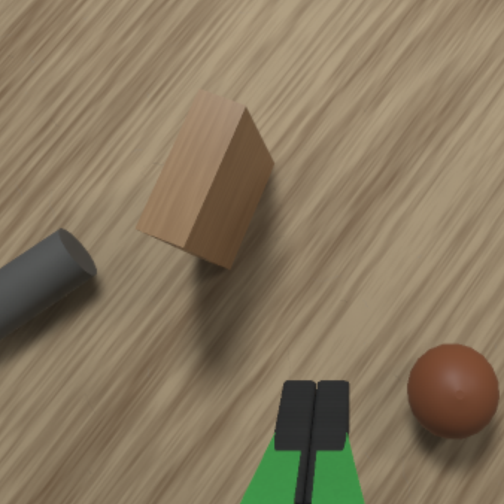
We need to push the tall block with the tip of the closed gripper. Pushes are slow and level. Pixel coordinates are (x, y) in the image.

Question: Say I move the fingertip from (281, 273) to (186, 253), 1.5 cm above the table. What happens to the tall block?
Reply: It slides, and turns clockwise by about 35° (seen from above).
